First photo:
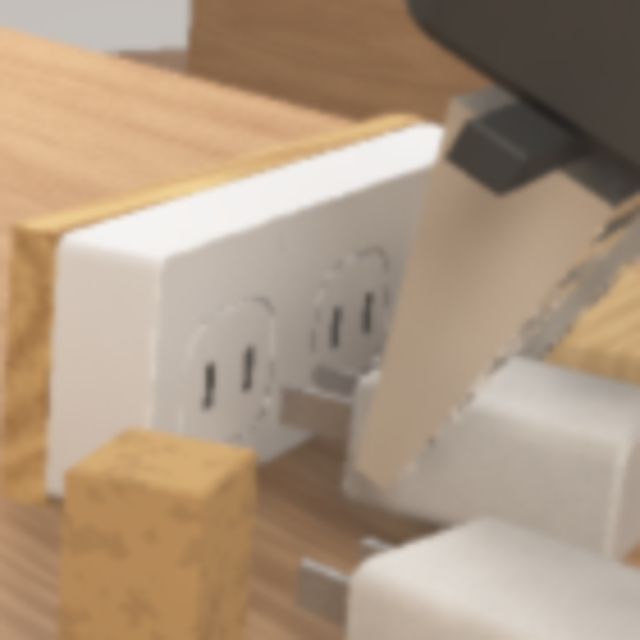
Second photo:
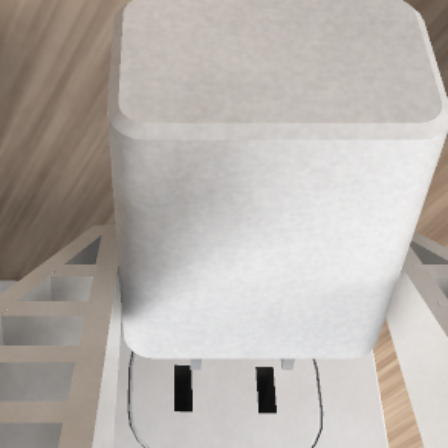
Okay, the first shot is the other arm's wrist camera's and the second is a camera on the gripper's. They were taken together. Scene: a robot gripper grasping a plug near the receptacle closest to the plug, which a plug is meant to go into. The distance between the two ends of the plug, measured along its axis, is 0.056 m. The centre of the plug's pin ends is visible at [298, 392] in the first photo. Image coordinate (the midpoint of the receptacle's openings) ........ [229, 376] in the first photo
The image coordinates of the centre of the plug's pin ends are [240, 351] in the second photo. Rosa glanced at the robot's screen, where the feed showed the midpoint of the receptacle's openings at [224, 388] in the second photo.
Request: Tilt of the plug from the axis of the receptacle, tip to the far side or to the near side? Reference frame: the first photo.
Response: Near side

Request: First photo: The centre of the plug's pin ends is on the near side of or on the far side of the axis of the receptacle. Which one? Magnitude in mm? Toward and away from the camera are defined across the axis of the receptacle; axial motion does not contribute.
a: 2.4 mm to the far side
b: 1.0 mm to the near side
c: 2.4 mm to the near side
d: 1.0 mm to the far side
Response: b

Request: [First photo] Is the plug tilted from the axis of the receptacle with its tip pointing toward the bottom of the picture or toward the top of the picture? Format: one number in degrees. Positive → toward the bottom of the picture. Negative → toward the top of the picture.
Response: -1

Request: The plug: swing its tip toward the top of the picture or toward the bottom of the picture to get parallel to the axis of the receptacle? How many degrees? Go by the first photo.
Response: Down, 1°
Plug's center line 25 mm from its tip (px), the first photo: [448, 431]
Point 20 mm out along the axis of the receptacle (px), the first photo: [342, 403]
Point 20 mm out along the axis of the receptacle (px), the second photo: [238, 324]
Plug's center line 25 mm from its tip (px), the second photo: [252, 246]
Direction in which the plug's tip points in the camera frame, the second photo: [0.00, 0.68, 0.74]
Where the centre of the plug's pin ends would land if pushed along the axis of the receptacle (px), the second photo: [231, 390]
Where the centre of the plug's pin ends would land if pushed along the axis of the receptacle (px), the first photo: [226, 376]
